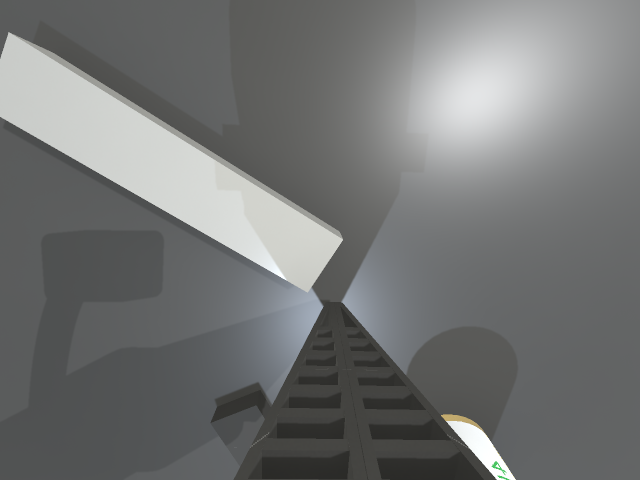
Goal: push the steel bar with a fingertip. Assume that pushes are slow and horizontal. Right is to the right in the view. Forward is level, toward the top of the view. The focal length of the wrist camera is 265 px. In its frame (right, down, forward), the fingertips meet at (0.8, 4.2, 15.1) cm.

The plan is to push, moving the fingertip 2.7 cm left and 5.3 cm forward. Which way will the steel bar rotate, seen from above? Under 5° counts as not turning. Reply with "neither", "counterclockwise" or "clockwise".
counterclockwise
